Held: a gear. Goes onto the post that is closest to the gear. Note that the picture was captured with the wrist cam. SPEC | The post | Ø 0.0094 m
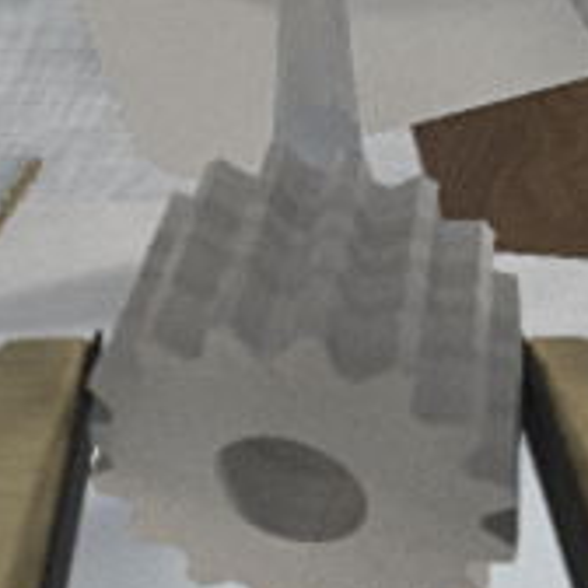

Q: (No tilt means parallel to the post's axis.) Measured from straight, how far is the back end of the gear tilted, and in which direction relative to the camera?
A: 10°, away from the camera
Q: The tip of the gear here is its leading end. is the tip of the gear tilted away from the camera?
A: no
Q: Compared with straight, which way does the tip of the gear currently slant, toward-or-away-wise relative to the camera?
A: Toward the camera
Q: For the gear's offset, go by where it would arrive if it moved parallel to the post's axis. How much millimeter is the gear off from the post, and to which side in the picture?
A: 0.9 mm to the right
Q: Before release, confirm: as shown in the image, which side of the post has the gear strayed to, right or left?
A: Right
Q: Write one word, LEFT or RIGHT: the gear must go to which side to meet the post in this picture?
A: LEFT
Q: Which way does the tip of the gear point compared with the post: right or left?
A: Right
